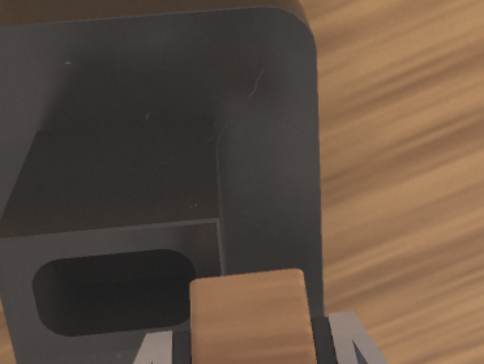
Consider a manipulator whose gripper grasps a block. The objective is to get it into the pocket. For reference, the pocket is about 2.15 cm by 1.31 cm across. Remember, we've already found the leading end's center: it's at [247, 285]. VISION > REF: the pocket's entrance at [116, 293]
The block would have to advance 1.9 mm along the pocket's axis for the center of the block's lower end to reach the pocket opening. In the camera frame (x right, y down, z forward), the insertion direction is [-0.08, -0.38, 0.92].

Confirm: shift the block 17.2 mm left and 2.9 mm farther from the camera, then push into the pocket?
No. Swing the block's rear end 2° left and 18° closer to the camera, pivoting on its leading end. Then make that move, and push it straight in.
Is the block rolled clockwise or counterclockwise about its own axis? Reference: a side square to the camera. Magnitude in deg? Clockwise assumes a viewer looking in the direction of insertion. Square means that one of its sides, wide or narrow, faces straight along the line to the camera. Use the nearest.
0°
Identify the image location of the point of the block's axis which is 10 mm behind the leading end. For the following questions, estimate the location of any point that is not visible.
[253, 358]
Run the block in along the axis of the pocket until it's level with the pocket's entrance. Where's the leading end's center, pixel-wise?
[246, 276]
